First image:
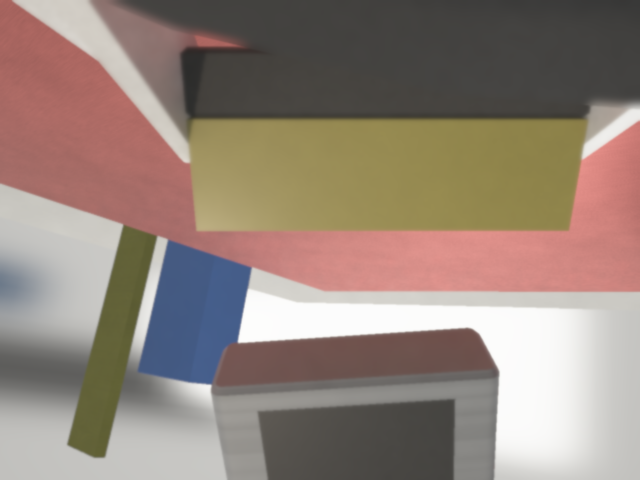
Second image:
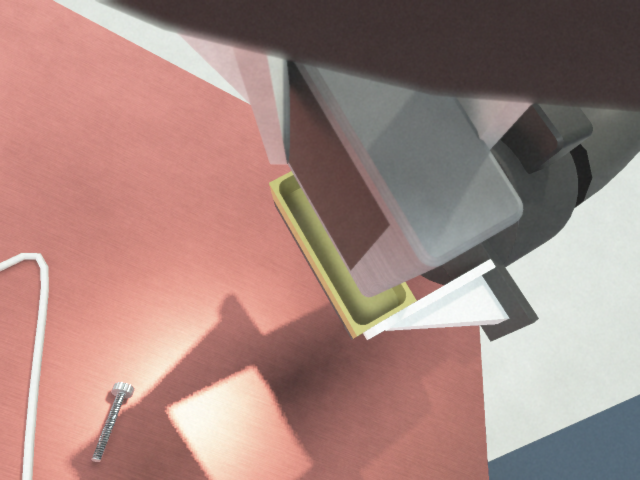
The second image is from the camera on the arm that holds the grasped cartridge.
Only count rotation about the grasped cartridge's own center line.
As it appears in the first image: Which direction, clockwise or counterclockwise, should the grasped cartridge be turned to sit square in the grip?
Counterclockwise
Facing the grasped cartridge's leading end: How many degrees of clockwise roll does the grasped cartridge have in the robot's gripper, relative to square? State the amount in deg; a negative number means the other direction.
+29
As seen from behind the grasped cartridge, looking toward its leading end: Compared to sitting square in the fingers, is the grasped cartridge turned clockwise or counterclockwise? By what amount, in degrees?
29° counterclockwise
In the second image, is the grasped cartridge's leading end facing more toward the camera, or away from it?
Away
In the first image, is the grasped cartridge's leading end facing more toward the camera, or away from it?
Toward
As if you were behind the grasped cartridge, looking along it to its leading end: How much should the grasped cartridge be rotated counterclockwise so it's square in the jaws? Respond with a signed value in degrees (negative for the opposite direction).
-29
